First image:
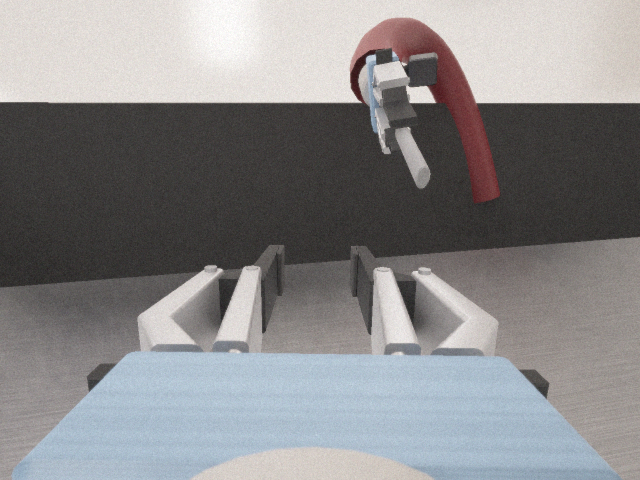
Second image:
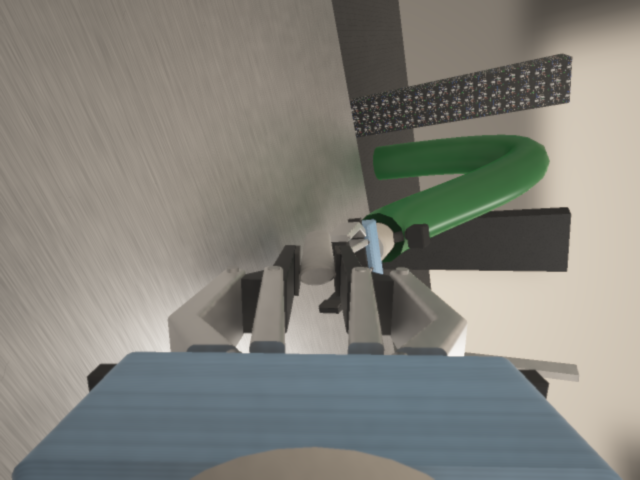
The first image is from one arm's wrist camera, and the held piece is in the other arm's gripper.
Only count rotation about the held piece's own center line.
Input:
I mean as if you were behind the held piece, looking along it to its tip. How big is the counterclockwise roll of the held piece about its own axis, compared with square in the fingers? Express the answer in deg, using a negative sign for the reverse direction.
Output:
8
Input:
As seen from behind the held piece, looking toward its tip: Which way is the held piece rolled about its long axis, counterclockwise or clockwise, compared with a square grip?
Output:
Counterclockwise
